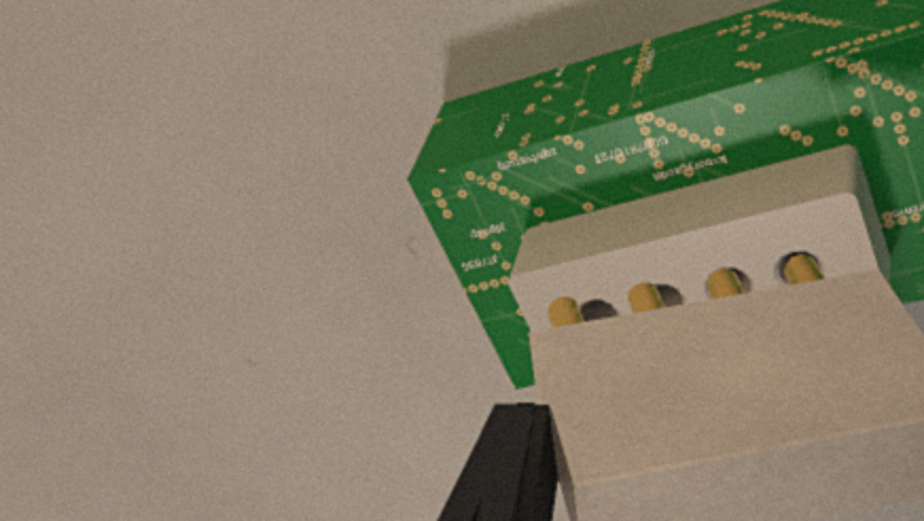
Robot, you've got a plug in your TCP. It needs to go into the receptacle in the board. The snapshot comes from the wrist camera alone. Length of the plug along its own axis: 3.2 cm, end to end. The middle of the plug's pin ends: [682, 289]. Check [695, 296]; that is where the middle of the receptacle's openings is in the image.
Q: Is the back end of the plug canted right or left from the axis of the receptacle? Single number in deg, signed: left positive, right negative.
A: -19
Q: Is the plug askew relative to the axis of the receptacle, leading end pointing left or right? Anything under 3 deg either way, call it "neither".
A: Left
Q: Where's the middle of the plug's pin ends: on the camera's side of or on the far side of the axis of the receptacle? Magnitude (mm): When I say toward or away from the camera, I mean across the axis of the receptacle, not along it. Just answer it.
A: 12.3 mm to the camera's side
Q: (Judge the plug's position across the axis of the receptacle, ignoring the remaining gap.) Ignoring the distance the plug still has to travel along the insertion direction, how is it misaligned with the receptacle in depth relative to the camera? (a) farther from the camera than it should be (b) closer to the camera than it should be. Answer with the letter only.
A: b
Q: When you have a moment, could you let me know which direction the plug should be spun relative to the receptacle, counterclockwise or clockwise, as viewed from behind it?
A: Counterclockwise
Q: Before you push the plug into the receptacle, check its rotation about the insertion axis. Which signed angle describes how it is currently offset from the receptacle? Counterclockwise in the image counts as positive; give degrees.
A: -17°
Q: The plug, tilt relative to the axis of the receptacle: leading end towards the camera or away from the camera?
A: Away
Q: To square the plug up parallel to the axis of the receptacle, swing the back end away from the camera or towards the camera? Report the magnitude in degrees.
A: 5 deg away
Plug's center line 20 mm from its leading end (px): [737, 406]
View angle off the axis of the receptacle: 35 deg
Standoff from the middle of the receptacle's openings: 16.6 mm
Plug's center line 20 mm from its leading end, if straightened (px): [659, 418]
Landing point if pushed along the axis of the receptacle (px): [698, 201]
